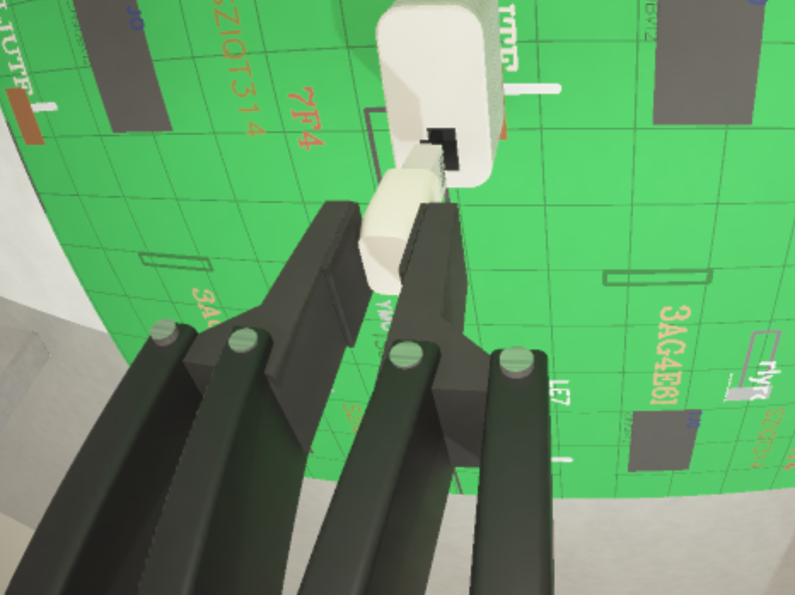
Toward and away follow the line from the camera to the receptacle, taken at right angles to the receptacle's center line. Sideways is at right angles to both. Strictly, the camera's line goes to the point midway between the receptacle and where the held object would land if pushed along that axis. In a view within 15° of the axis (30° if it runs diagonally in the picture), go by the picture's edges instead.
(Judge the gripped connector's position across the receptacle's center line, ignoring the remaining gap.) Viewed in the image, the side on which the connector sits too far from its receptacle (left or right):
Left
